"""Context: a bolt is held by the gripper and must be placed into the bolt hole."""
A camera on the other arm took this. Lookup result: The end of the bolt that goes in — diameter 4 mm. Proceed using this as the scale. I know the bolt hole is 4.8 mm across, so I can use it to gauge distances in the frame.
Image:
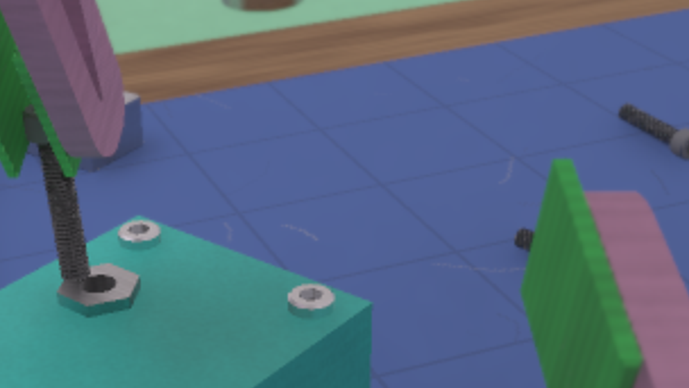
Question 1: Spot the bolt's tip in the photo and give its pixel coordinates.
[76, 275]

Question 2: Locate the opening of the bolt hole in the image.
[98, 283]

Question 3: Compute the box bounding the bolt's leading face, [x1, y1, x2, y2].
[61, 268, 91, 282]

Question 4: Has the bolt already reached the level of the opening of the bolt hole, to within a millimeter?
Yes

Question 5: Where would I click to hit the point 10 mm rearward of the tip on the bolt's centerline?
[63, 205]

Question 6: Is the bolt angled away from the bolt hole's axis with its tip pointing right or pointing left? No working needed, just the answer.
Right

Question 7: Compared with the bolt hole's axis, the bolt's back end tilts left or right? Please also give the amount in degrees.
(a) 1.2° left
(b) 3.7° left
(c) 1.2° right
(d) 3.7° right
b

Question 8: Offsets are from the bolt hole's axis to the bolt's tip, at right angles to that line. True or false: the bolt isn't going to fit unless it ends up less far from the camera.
True

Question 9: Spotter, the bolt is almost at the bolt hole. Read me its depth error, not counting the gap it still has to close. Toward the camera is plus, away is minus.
-2.3 mm

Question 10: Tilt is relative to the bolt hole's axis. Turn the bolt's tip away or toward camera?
away

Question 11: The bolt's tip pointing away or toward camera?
toward

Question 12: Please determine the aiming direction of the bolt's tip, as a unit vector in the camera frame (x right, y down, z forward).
[0.12, 0.89, 0.44]

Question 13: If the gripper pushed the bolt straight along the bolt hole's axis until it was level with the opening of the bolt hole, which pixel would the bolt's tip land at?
[76, 277]

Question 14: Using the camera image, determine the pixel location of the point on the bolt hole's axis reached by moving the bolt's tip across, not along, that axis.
[98, 281]

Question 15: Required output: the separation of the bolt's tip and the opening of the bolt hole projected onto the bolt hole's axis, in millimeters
0.3

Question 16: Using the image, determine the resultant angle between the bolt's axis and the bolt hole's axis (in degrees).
5.5

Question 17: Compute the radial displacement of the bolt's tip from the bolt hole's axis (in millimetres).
3.6
